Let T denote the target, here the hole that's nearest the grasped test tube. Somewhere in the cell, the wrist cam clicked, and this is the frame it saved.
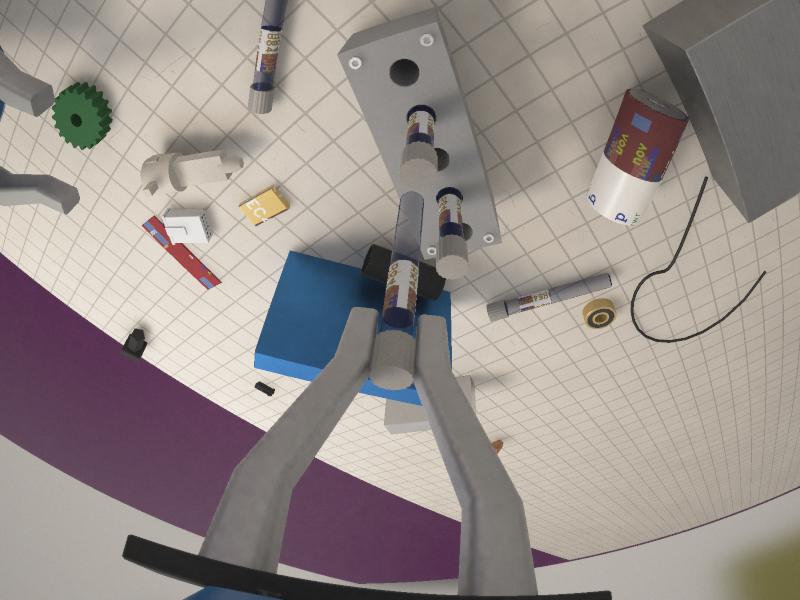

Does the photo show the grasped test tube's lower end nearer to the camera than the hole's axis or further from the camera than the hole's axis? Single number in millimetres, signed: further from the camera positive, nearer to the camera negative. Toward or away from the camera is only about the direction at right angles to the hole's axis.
+9.2

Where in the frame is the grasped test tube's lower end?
(412, 200)

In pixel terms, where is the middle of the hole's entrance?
(436, 160)

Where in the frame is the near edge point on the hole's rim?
(436, 148)

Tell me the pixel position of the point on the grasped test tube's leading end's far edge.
(412, 209)

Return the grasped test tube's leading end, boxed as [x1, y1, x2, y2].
[401, 191, 423, 209]

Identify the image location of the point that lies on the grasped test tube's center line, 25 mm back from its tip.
(407, 239)

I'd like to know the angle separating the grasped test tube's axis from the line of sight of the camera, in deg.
34.5

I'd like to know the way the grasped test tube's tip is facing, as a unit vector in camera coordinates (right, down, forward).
[0.09, -0.73, 0.68]

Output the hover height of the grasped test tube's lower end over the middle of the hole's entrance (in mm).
17.9

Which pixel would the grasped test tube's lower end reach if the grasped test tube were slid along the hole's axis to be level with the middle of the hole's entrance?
(413, 177)

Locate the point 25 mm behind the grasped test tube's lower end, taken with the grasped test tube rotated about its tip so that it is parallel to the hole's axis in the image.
(409, 238)

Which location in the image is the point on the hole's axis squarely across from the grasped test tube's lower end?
(436, 181)
